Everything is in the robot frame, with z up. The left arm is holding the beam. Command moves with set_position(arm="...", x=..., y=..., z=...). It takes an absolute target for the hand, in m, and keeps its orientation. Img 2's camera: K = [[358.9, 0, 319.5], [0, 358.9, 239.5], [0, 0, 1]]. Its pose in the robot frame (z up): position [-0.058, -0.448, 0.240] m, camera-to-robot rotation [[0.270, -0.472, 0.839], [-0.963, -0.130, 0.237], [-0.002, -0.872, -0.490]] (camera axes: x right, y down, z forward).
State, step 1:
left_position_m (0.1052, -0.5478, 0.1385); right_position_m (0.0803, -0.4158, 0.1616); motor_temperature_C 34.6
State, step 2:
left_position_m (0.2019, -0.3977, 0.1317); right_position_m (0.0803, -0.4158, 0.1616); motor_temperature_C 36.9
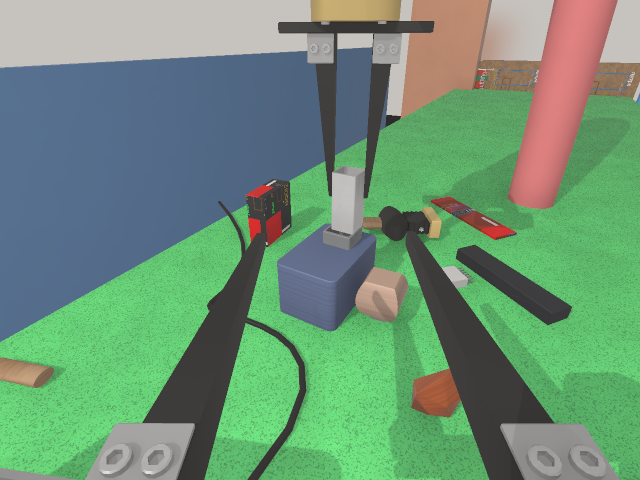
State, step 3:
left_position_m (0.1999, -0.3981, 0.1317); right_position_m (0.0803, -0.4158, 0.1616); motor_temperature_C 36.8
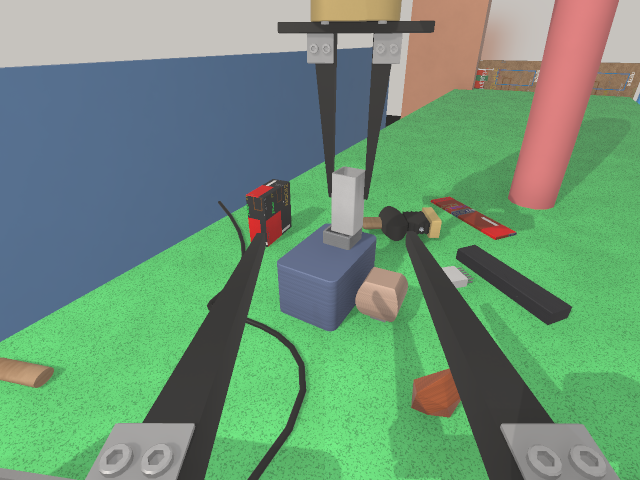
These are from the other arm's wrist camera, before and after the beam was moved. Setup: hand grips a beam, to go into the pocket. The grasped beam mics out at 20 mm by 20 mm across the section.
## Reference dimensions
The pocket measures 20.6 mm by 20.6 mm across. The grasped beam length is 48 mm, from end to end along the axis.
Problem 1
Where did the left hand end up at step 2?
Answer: (0.2019, -0.3977, 0.1317)
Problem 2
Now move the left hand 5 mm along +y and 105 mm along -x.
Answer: set_position(arm="left", x=0.0949, y=-0.3931, z=0.1317)
